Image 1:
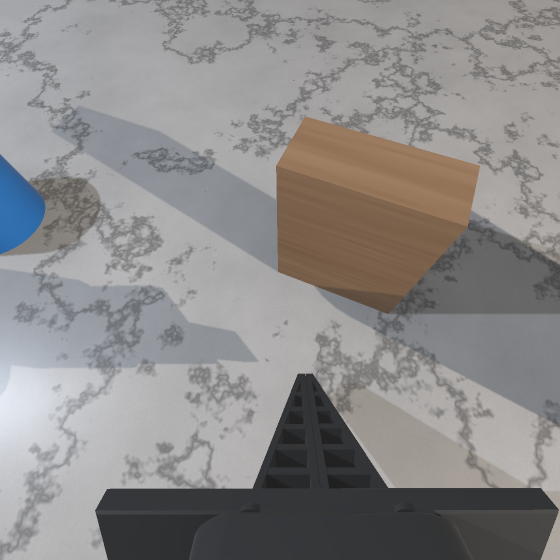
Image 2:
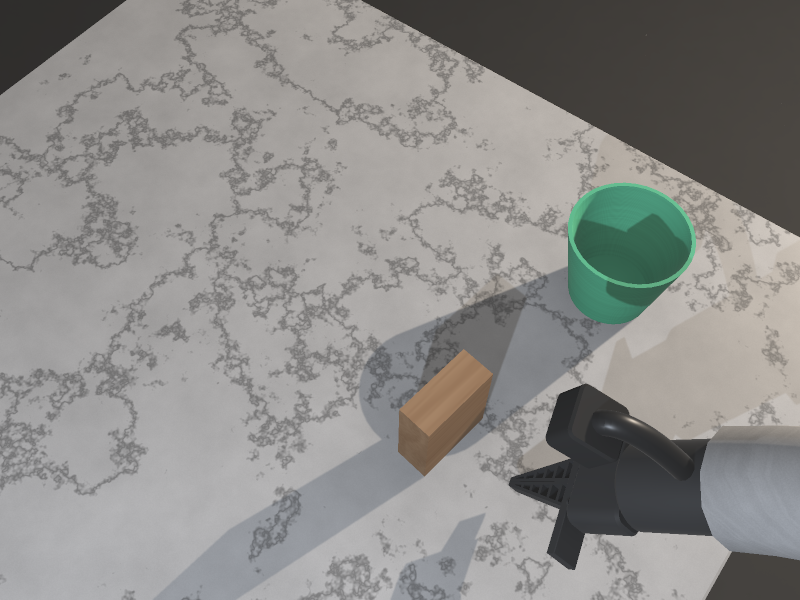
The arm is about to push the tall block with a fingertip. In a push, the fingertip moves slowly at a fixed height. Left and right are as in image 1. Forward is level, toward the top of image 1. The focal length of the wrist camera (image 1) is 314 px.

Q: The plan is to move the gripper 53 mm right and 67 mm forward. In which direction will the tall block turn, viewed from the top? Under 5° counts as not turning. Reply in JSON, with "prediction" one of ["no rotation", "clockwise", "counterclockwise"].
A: {"prediction": "counterclockwise"}

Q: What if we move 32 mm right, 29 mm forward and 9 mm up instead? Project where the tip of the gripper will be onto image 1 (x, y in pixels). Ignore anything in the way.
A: [377, 310]
